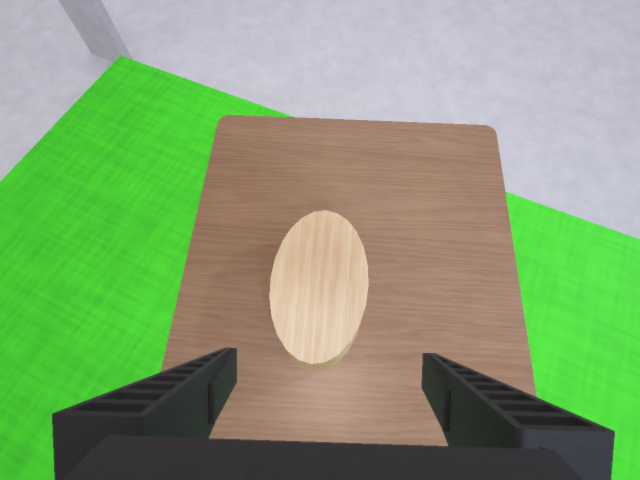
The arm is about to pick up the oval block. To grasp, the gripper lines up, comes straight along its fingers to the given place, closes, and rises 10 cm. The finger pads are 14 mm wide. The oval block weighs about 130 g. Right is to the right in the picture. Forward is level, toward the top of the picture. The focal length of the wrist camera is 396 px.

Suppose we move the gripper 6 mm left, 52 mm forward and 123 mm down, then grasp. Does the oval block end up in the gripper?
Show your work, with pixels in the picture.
Open fingertips: [270, 314] and [369, 317]
Their height above the table: 8 mm
Way in: clear.
The fingers overlap it by 38 mm from their tips.
Width at the pads: 64 mm
Once gripped, the pads press on it about 5° from head-on.
Weight: about 130 g
Center of mass: [319, 289]
The pads can hold that.
Answer: Yes

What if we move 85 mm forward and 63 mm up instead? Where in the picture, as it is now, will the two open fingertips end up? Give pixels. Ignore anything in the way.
[221, 84] and [433, 85]
